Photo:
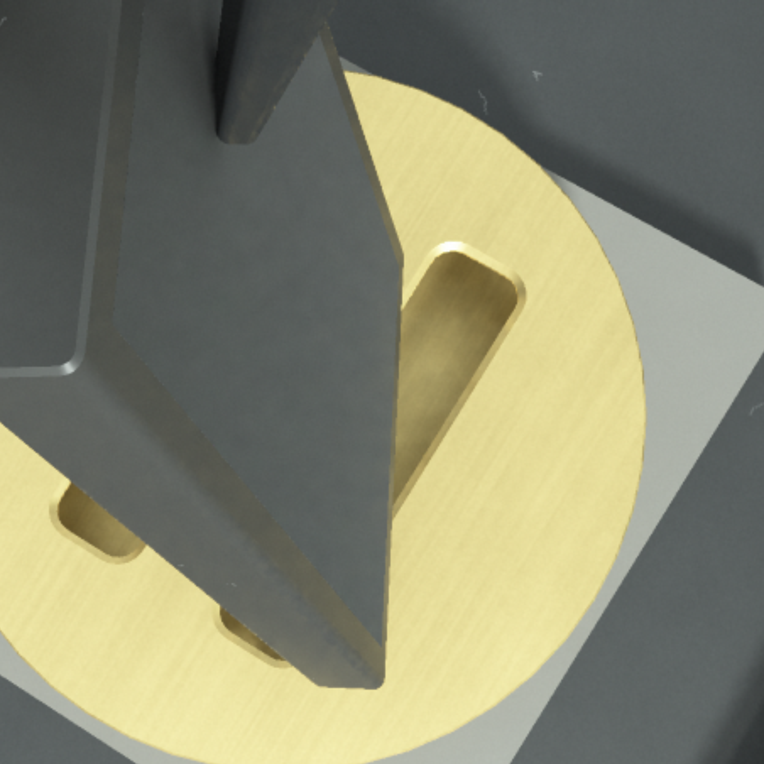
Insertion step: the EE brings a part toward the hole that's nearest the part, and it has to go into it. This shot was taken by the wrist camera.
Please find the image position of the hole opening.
(368, 453)

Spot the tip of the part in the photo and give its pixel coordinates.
(359, 460)

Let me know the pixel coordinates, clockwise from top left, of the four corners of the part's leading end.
(339, 254), (401, 251), (381, 687), (314, 684)

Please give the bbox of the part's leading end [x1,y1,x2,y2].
[314, 251, 401, 687]

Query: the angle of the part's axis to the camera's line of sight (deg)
20

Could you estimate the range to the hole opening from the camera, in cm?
25.5 cm

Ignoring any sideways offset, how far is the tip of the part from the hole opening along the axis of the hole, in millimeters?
Can't tell exactly from nearly end-on: about 0 to 27 mm. A side view would help.

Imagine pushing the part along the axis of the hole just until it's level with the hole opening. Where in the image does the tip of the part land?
(355, 475)

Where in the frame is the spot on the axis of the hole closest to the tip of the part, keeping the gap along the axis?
(373, 437)

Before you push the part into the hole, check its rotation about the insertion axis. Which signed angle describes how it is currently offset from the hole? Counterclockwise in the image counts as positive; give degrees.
+29°

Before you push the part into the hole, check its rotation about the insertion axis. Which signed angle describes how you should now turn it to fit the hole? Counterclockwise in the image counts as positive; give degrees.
-29°

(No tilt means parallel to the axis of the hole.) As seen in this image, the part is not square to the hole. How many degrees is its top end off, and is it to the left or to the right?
11 degrees, to the left

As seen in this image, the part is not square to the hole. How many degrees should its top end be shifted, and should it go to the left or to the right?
11 degrees, to the right

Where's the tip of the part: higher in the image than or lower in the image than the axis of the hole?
lower

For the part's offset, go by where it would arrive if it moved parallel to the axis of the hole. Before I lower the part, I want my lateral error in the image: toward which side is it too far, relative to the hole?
The left.

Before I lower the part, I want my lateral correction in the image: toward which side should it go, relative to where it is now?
The right.

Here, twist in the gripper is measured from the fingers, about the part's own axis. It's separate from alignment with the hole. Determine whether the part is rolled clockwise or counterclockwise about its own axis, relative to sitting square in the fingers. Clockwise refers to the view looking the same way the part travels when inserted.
clockwise

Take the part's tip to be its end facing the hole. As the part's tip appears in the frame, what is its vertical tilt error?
Tip tilted down

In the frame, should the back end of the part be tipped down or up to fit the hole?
down
